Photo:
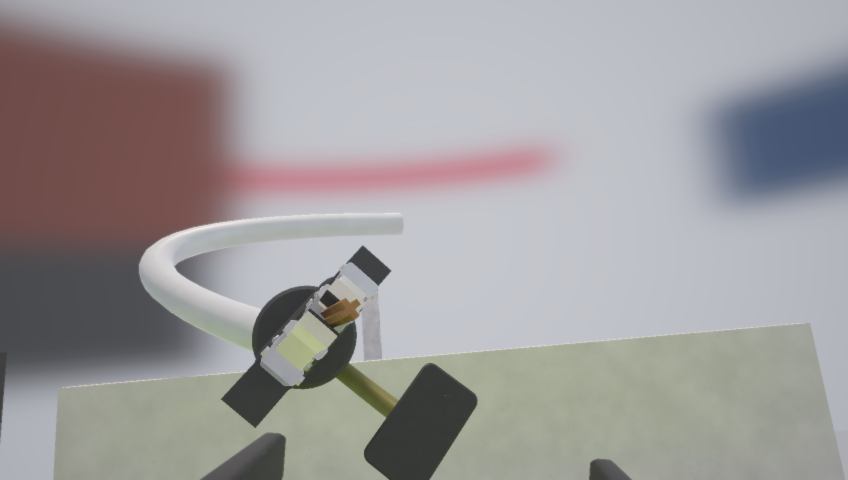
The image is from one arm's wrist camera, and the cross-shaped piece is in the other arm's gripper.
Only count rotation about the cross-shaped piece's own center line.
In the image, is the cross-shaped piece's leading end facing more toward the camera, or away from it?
toward
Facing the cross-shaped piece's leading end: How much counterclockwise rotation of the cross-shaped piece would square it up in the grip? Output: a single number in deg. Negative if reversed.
9
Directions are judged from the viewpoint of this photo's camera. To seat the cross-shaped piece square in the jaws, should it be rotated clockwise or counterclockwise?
counterclockwise
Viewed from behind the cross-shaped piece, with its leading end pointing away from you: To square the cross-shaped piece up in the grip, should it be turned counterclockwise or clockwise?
clockwise
